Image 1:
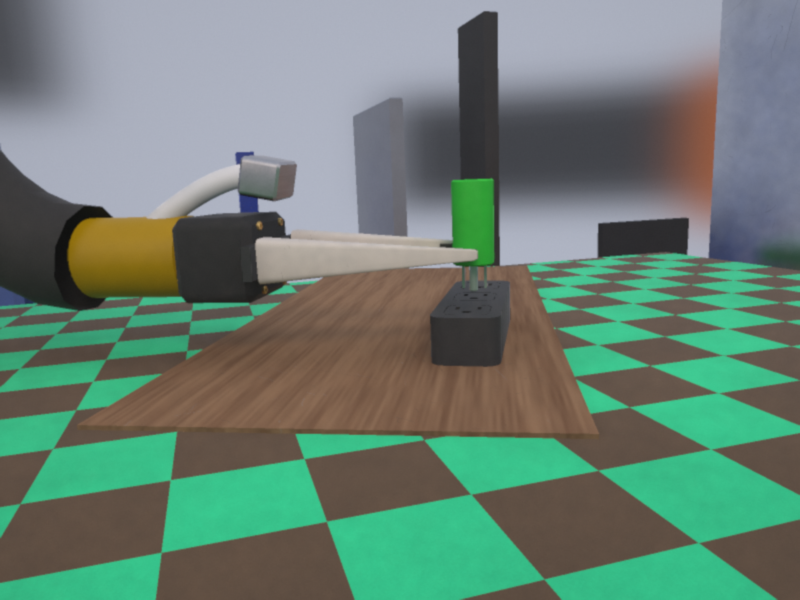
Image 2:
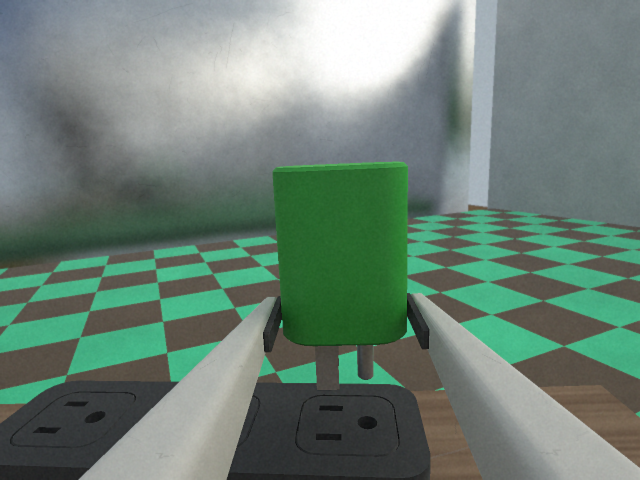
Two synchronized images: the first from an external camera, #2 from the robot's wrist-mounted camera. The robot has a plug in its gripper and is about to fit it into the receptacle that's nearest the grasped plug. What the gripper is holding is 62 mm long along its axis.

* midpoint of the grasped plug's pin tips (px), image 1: (474, 289)
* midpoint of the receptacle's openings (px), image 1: (467, 309)
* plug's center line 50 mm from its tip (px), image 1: (472, 201)
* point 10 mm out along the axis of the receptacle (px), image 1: (467, 292)
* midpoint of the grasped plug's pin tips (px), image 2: (345, 376)
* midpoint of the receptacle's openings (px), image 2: (347, 422)
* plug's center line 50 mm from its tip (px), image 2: (340, 210)
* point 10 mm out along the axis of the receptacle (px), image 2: (346, 391)
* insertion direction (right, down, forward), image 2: [0.04, 0.98, 0.21]
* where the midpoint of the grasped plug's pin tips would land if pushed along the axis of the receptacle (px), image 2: (346, 413)
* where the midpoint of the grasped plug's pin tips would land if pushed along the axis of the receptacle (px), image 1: (474, 309)

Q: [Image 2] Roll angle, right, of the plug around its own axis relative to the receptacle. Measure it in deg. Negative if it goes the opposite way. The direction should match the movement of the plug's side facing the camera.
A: 2.7

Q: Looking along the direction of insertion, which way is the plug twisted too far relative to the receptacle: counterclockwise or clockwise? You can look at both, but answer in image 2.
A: counterclockwise

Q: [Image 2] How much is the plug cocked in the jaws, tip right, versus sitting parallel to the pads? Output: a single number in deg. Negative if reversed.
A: 0.0

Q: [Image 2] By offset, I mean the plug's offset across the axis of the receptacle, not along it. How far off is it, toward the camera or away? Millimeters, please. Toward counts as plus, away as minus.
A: -4 mm

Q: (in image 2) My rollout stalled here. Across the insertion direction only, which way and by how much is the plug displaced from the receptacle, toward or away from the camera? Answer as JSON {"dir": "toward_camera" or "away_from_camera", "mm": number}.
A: {"dir": "away_from_camera", "mm": 4}
